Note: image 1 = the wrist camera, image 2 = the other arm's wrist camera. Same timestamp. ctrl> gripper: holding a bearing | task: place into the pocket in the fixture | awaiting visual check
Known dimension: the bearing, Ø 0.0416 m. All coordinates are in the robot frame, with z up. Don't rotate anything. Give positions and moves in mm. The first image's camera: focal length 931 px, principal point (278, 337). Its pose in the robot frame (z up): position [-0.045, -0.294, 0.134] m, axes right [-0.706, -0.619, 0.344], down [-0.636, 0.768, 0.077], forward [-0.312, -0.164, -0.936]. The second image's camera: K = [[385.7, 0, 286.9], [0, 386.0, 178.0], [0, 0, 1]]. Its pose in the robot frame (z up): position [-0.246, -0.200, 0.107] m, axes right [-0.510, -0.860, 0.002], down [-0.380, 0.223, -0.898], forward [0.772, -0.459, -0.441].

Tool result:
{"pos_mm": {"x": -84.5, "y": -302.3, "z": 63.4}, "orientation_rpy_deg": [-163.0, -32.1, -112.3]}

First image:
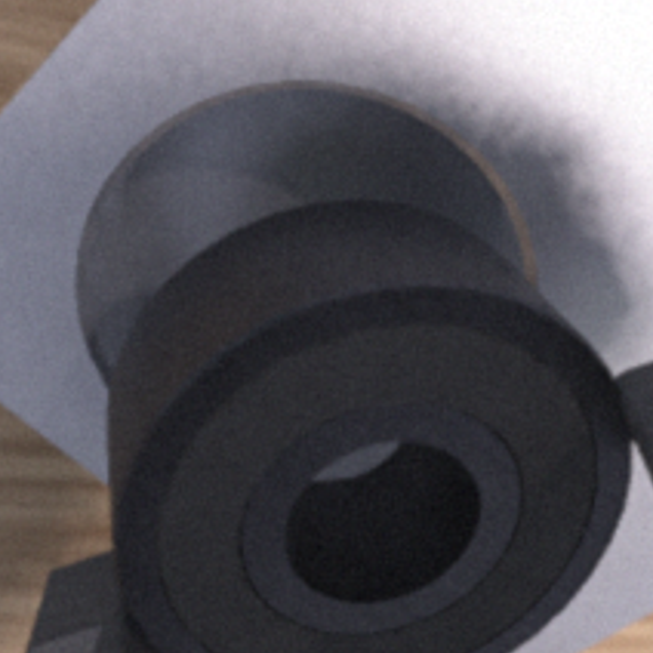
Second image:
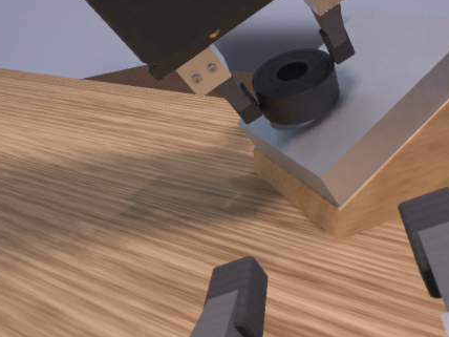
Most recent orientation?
[-163.0, -32.1, -112.3]
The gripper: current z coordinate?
63.4
